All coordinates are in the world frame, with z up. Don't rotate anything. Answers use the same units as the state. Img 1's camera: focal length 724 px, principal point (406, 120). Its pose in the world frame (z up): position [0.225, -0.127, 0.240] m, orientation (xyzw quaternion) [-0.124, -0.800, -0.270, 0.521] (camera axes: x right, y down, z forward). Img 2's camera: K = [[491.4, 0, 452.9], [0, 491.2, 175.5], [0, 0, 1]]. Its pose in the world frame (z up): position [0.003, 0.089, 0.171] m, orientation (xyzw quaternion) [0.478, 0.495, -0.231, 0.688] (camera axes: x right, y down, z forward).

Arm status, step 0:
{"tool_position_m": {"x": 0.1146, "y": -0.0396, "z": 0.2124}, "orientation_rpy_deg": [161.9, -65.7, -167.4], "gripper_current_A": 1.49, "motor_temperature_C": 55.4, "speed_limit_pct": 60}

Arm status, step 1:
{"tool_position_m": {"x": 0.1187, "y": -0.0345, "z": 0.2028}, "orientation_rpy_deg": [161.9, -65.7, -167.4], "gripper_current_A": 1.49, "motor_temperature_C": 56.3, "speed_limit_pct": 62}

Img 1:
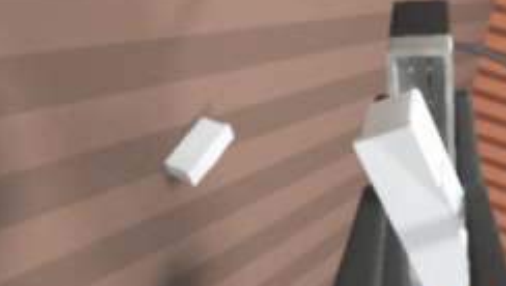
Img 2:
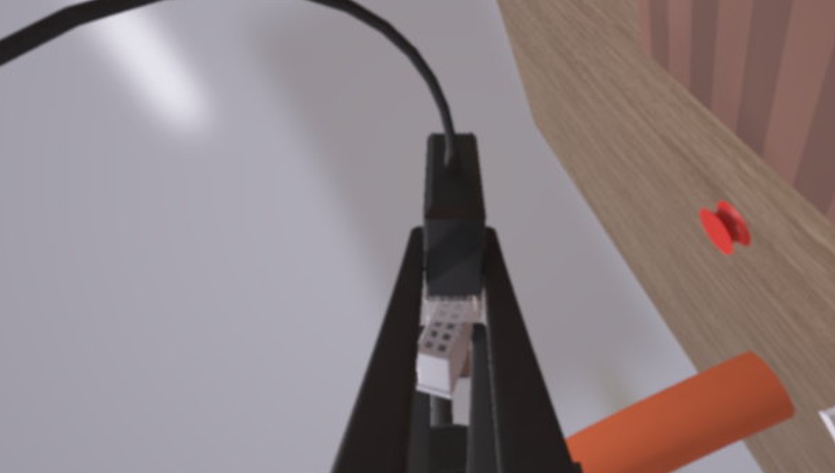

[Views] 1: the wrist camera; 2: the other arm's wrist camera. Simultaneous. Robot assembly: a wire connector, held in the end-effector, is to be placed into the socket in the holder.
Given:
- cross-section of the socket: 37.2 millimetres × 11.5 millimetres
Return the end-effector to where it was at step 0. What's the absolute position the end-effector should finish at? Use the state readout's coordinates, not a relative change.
{"x": 0.1146, "y": -0.0396, "z": 0.2124}

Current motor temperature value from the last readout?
56.3 C

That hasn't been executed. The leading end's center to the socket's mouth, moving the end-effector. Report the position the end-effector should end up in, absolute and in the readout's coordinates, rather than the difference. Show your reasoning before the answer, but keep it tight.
Now at {"x": 0.1187, "y": -0.0345, "z": 0.2028}
Move by {"x": -0.0162, "y": 0.0024, "z": -0.0076}
x: 0.1187 - 0.0162 = 0.1025
y: -0.0345 + 0.0024 = -0.0321
z: 0.2028 - 0.0076 = 0.1952
Answer: {"x": 0.1025, "y": -0.0321, "z": 0.1952}

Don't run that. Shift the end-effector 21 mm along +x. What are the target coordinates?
{"x": 0.1397, "y": -0.0345, "z": 0.2028}
